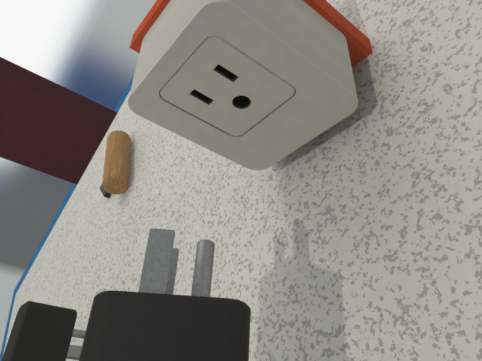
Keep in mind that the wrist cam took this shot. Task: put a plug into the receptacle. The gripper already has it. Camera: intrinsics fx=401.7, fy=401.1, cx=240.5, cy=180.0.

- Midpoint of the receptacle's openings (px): (226, 93)
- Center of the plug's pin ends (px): (184, 240)
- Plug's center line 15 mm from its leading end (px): (177, 296)
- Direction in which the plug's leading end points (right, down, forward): [0.05, -0.86, 0.51]
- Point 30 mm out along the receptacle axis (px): (222, 173)
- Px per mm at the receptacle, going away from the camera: 2.3
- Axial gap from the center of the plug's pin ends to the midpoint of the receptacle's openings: 45 mm
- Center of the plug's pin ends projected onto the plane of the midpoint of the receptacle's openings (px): (198, 115)
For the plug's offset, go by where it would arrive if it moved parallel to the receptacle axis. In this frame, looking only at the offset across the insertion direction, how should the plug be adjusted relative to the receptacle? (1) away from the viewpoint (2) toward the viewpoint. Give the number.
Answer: 2
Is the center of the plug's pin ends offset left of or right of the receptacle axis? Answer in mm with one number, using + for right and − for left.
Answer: -9
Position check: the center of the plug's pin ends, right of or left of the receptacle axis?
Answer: Left
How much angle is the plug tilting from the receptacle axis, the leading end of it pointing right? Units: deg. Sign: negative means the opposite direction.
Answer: 1
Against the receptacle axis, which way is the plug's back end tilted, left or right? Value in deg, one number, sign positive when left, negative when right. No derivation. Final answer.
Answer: 1
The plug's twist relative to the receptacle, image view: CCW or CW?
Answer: CCW
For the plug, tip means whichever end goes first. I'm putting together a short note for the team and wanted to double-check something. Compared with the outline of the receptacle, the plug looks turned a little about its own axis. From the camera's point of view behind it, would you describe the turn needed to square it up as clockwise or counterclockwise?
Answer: Clockwise
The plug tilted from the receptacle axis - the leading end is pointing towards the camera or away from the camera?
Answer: Towards
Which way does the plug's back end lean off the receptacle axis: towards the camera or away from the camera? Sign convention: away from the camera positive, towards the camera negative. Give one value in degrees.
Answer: 2
